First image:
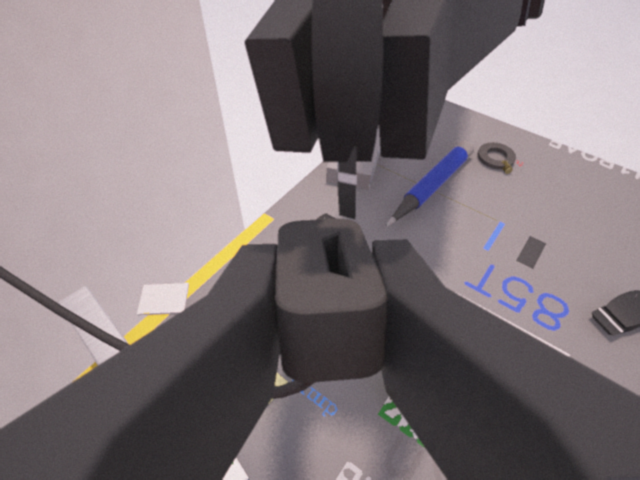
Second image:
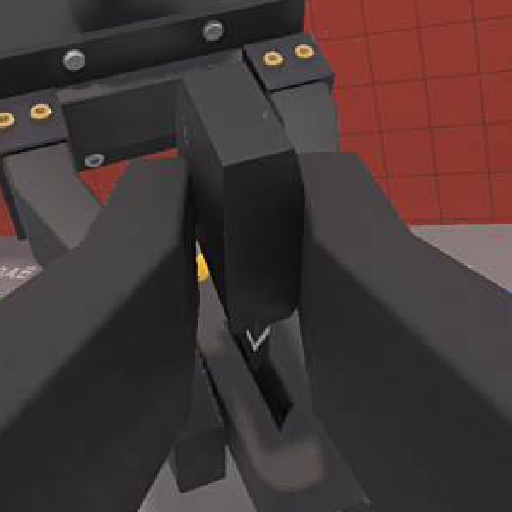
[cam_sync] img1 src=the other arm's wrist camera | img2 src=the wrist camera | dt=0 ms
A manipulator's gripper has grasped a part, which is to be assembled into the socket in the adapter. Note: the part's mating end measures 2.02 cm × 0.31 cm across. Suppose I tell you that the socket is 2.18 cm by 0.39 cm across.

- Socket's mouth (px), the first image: [334, 253]
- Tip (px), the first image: [345, 202]
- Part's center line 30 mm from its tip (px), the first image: [345, 40]
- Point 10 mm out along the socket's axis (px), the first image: [334, 210]
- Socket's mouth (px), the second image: [261, 368]
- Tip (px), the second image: [243, 320]
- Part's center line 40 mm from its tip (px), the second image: [235, 132]
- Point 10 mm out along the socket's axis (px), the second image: [261, 334]
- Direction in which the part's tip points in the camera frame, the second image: [0.03, 0.73, 0.68]
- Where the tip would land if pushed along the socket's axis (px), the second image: [244, 362]
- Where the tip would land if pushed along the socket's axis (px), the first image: [345, 257]
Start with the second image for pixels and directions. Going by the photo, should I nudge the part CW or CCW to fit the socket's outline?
Nudge it 5° CCW.
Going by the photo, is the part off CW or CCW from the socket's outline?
It's off 5° CW.
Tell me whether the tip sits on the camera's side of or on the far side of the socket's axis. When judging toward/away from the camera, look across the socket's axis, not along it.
Far side
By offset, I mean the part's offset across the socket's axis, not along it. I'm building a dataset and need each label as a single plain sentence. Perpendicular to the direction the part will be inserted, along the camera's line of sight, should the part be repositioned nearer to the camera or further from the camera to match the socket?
It should be repositioned nearer to the camera.
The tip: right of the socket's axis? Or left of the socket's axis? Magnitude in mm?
Left, 2.8 mm
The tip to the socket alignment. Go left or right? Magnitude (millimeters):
Right, 2.8 mm
